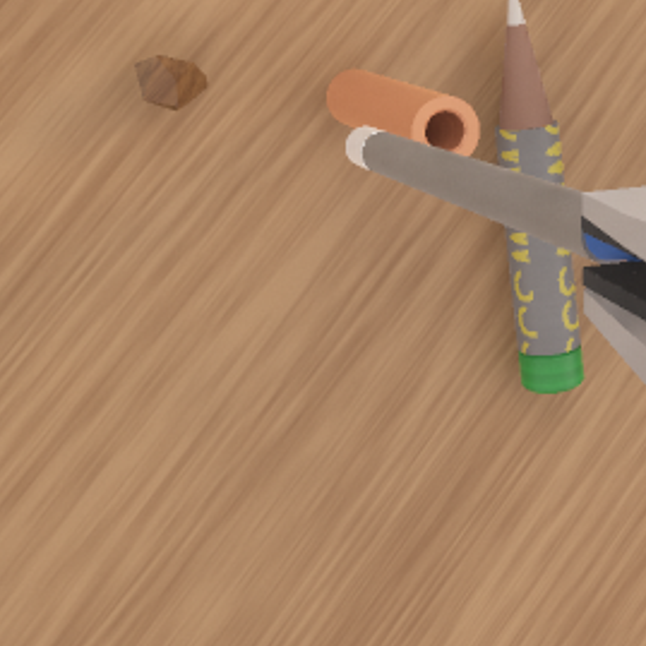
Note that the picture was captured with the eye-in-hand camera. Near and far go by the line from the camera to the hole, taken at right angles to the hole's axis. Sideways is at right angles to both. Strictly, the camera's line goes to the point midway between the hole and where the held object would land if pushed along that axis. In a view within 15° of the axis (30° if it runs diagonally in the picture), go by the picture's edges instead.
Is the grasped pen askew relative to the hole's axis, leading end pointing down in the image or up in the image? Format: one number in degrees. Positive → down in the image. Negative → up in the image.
2
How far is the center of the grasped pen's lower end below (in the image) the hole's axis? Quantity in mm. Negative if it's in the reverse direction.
9.5
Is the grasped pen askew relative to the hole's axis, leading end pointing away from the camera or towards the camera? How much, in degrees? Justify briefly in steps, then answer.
If it were straight, the grasped pen would be seen about 16° from end-on
It's seen about 18° from end-on
Its back end leans 18 - 16 = 2° away from the camera, so its leading end points towards the camera
=> 2 deg towards
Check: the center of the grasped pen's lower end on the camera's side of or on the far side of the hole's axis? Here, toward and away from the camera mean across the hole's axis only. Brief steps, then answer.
Leading end at (363, 145), hole at (445, 131)
Gap along the axis ≈ 2.7 mm
Pushed straight in, it lands at (360, 144)
Its miss has a component of 73.5 px towards the camera
Scale that way ≈ 4.53 px/mm
Offset = 73.5 / 4.53 = 16.2 mm
=> Camera's side
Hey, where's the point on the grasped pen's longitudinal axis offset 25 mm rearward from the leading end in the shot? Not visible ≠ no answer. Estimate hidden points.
(400, 159)
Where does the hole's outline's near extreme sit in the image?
(427, 123)
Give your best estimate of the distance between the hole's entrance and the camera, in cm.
28.7 cm
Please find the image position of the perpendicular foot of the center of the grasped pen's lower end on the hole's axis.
(449, 133)
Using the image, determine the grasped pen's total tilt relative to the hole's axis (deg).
3
